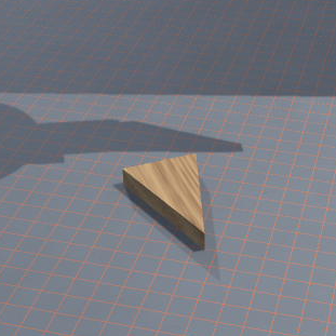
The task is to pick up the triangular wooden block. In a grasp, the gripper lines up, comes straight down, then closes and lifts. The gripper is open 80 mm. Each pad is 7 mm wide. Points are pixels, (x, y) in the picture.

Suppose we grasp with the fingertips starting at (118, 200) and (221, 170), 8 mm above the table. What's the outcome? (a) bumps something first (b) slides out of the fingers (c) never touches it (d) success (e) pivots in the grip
d
